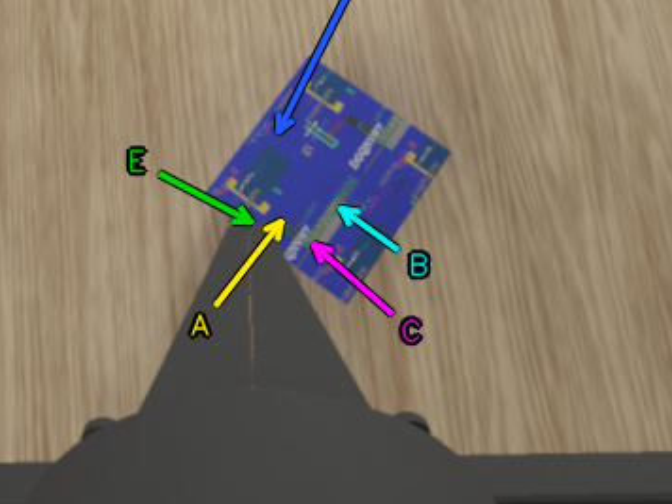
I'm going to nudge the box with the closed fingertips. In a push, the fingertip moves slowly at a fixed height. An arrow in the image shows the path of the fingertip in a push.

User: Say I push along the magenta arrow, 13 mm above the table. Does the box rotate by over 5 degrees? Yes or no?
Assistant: Yes
